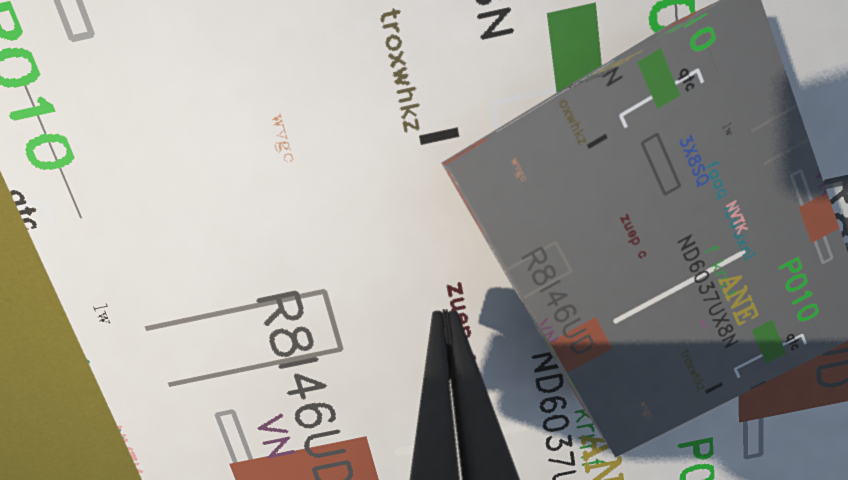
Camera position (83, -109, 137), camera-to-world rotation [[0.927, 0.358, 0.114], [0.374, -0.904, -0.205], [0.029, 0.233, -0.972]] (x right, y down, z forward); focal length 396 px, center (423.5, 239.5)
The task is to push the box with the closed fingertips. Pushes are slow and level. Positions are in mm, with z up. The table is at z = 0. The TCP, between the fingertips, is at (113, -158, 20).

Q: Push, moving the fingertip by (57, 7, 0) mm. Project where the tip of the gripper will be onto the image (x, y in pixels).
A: (611, 367)

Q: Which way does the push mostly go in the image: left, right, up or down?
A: right

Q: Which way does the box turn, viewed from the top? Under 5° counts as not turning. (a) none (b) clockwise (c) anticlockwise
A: c

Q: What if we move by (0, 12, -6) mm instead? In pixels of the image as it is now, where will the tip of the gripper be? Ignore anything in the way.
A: (456, 288)
